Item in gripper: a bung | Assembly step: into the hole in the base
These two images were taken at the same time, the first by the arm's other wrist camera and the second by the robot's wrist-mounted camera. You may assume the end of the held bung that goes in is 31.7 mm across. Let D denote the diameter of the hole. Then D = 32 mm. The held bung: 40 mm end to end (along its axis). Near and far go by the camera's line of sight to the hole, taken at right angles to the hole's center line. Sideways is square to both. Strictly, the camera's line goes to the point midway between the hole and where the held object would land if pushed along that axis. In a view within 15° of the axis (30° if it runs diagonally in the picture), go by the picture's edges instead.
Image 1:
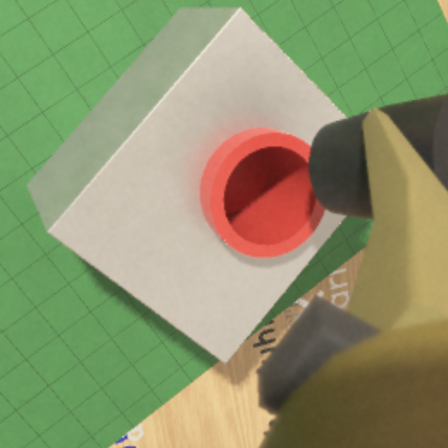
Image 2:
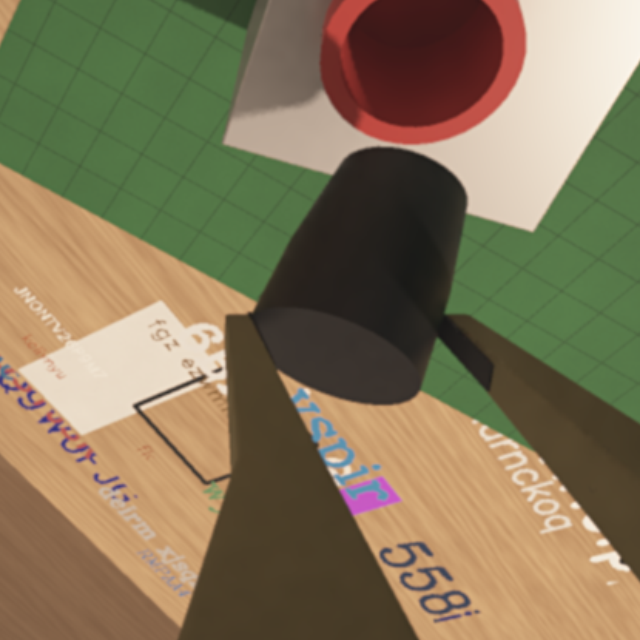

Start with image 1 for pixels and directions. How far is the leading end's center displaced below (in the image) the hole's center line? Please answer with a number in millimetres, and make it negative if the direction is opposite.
-16.3

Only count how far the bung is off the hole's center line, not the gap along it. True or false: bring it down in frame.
True

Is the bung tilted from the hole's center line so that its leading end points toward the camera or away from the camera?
toward

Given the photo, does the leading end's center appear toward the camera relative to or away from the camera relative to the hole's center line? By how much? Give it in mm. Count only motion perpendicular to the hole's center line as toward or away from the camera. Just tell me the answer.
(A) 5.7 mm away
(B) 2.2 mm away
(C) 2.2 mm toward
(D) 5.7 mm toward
B

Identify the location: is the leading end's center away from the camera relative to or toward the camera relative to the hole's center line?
away

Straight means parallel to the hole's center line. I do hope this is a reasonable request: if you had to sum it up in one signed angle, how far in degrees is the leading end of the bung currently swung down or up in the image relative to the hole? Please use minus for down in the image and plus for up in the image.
-22°

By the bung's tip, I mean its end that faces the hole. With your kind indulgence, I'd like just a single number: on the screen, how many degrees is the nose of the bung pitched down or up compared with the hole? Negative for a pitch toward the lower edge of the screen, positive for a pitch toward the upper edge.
-22°
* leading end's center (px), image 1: [337, 168]
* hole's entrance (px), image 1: [271, 196]
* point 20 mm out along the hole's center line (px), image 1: [298, 212]
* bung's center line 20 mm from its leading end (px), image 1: [397, 163]
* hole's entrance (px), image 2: [420, 58]
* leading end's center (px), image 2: [401, 189]
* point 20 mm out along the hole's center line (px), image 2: [423, 103]
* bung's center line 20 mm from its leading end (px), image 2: [367, 271]
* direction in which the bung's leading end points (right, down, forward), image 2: [0.44, -0.83, 0.34]
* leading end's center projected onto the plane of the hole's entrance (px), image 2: [398, 128]
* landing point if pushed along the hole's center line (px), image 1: [299, 152]

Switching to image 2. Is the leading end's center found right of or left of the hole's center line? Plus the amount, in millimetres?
left, 5.1 mm

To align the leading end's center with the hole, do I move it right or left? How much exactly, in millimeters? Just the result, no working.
right, 5.1 mm
